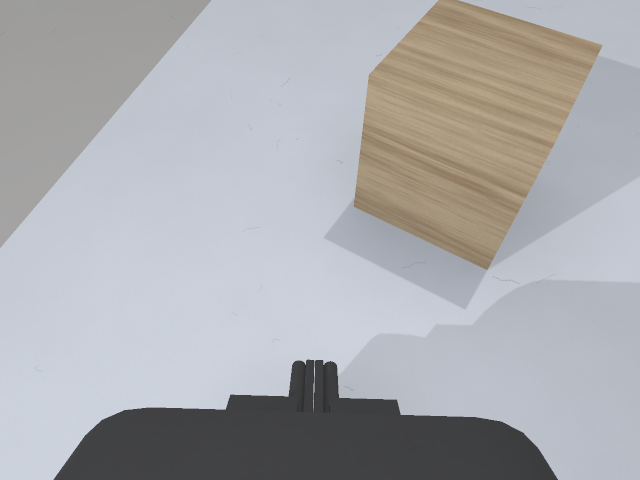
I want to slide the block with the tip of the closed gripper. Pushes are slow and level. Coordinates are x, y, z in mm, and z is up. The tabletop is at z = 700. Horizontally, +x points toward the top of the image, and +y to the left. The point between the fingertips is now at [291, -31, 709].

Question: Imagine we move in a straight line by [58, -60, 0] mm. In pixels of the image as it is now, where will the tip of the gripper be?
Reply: [498, 220]

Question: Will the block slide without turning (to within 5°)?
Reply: No.
